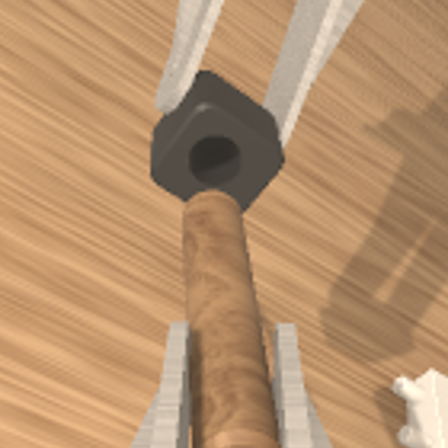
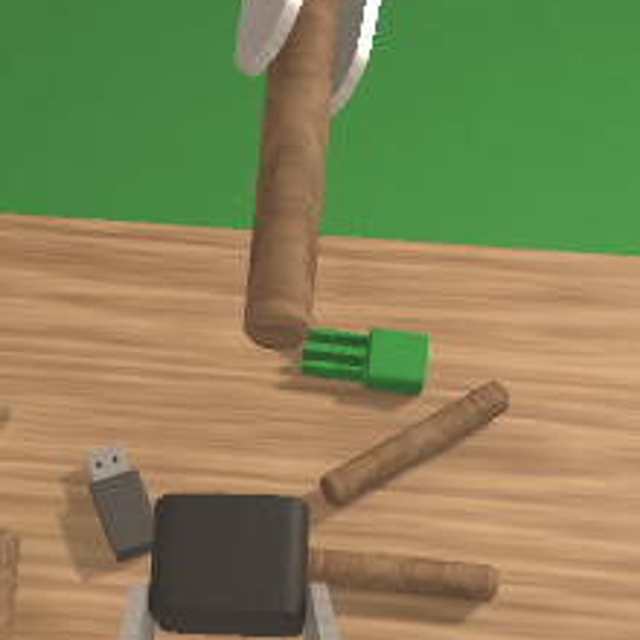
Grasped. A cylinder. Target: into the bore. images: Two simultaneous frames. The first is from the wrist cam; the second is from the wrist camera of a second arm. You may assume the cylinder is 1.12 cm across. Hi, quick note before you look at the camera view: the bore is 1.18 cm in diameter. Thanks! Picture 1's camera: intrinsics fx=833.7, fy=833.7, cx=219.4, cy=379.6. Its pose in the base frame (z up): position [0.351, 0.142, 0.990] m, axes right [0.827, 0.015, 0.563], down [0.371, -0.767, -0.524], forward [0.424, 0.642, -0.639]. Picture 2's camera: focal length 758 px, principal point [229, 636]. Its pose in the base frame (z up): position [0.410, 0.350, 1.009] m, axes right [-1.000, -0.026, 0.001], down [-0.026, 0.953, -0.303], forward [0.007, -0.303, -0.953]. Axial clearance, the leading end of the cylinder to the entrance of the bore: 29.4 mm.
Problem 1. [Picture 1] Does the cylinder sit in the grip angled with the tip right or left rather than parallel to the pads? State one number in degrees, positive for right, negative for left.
-4
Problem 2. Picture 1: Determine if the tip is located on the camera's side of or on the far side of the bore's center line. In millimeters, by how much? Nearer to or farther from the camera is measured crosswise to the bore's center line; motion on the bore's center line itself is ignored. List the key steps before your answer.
Picture 1: tip at [211, 215], bore at [215, 160]
Picture 2: tip at [276, 337], bore at [243, 514]
Let g be the gap along the axis, d the offset away from picture 1's camera, and s the offset to the right in picture 1
s ≈ -1.6 mm
In picture 1 it looks 9.8 mm out along the axis: 0.47 g + 0.88 d + 0.01 s = 9.8
In picture 2 it looks 28.7 mm out along the axis: 0.95 g - 0.25 d + 0.2 s = 28.7
Solving: g = 29.4 mm, d = -4.5 mm
=> camera's side, 4.5 mm
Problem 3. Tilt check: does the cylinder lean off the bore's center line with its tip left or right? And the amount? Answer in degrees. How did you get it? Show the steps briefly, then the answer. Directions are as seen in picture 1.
Tip at [211, 215]
50 mm back along its center line: [229, 378]
If it were straight, that would be at [225, 402]
The difference has a component of 5.6 px right
At about 7.12 px/mm, that's 5.6 / 7.12 = 0.8 mm
Its back end leans asin(0.8 / 50) = 1° that way, so its tip points left
=> left, 1°
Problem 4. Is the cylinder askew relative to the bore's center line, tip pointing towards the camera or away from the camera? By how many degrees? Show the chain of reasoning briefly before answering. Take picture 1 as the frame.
If it were straight, the cylinder would be seen about 32° from end-on
It's seen about 26° from end-on
Its back end leans 32 - 26 = 6° towards the camera, so its tip points away from the camera
=> away, 6°
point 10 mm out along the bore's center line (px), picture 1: [217, 184]
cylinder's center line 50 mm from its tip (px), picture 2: [301, 54]
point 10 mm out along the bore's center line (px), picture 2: [246, 455]
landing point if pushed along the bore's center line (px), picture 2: [269, 510]
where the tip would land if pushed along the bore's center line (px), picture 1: [206, 141]
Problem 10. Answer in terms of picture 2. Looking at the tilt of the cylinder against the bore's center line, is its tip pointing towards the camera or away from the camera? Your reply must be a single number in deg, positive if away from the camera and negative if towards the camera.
5
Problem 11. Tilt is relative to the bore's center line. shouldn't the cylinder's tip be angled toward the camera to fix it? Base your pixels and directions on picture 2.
yes
